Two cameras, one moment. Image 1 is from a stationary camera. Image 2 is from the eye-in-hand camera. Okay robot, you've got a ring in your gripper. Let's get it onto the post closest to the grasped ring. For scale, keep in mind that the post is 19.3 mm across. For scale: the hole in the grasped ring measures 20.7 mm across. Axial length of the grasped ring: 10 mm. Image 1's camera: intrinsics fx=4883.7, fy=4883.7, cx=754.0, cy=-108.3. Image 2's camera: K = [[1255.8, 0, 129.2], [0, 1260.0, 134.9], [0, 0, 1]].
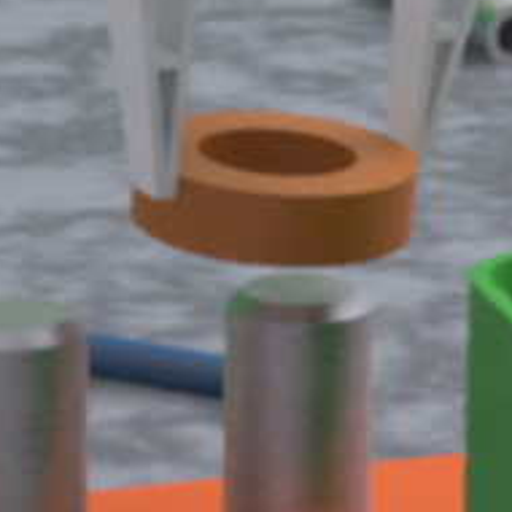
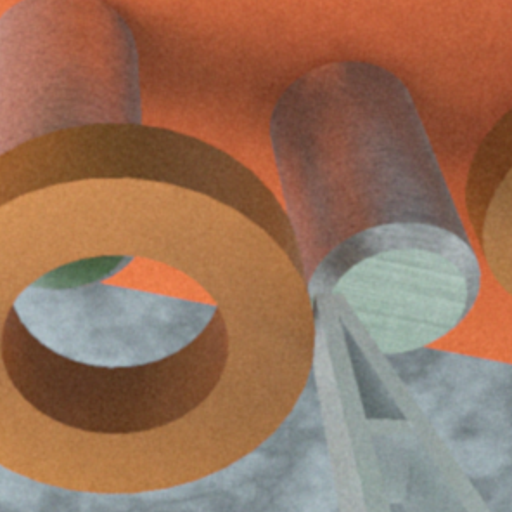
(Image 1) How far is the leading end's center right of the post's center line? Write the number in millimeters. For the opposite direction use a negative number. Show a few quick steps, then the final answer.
Leading end at (270, 223), post at (299, 288)
Gap along the axis ≈ 9.9 mm
Pushed straight on, it lands at (269, 297)
Its miss has a component of 29.5 px left
Scale that way ≈ 7.74 px/mm
Offset = 29.5 / 7.74 = 3.8 mm
Answer: -3.8
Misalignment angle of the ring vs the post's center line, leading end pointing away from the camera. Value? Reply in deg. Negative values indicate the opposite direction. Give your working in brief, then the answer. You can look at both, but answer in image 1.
Leading end at (270, 223)
10 mm back along its center line: (277, 149)
If it were straight, that would be at (271, 148)
The difference has a component of 0.9 px toward the camera
At about 1.89 px/mm, that's 0.9 / 1.89 = 0.5 mm
Its back end leans asin(0.5 / 10) = 3° that way, so its leading end points away from the camera
Answer: 3
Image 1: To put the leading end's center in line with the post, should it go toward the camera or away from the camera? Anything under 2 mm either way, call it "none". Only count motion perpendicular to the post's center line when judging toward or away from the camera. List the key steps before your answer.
Image 1: leading end at (270, 223), post at (299, 288)
Image 2: leading end at (115, 284), post at (58, 233)
Let g be the gap along the axis, d the offset away from image 1's camera, and s the offset to the right in image 1
s ≈ -3.8 mm
In image 1 it looks 8.3 mm out along the axis: 0.96 g + 0.27 d = 8.3
In image 2 it looks 5.7 mm across the axis (right is positive): -0.54 d - 0.84 s = 5.7
Solving: g = 10.0 mm, d = -4.6 mm
Answer: Away
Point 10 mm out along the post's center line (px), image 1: (300, 214)
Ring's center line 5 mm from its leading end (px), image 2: (115, 316)
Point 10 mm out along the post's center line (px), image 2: (56, 298)
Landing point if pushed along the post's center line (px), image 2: (113, 220)
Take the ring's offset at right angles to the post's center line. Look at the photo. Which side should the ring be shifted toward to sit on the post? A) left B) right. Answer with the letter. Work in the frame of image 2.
A
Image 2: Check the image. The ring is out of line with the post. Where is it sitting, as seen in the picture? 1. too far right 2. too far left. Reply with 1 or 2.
1
